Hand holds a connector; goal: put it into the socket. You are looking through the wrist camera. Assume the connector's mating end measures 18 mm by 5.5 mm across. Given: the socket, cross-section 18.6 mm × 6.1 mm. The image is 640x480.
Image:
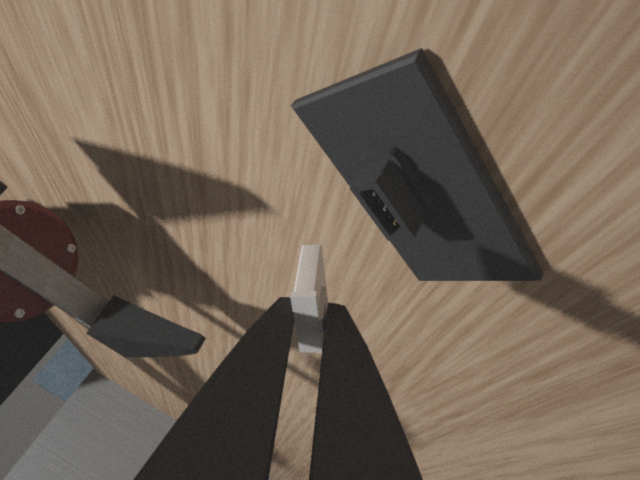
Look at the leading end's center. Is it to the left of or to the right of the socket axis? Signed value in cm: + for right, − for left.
-0.84
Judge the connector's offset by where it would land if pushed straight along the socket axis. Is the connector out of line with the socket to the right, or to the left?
left
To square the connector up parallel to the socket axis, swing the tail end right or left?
left
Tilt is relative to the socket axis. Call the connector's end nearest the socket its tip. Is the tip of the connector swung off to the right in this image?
No.
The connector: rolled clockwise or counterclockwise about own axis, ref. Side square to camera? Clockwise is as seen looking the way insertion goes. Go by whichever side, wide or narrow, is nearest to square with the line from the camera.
counterclockwise
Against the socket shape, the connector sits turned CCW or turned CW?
CW
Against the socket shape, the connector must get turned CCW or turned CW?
CCW
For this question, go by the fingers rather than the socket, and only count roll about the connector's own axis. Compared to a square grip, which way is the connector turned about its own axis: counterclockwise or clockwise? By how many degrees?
counterclockwise, 11°
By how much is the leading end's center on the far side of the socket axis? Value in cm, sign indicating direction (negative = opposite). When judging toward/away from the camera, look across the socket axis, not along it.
+0.82
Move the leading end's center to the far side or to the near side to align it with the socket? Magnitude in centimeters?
near side, 0.82 cm
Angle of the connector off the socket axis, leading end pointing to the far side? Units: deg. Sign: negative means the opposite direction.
+25
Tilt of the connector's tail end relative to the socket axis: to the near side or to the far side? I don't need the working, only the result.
near side
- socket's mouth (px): (382, 213)
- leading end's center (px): (315, 269)
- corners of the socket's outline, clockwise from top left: (357, 191), (373, 188), (406, 234), (390, 236)
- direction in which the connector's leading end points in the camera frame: [0.07, -0.59, 0.80]
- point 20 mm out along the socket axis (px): (352, 265)
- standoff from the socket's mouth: 2.27 cm
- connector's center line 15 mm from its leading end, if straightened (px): (288, 312)
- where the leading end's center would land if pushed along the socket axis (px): (350, 213)
